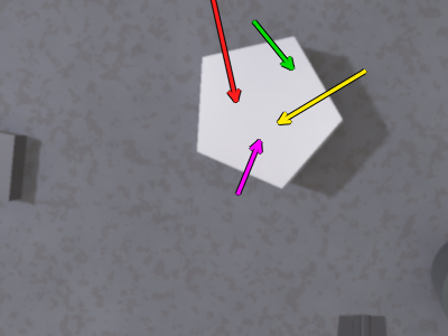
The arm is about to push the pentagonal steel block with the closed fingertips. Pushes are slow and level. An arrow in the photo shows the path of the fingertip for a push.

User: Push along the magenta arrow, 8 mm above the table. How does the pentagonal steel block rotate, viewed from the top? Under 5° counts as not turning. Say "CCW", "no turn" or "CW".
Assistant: no turn

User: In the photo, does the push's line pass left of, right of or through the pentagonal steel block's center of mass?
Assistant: Through it

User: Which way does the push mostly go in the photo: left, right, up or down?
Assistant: up

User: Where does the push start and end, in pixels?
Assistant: From [238, 193] to [259, 141]
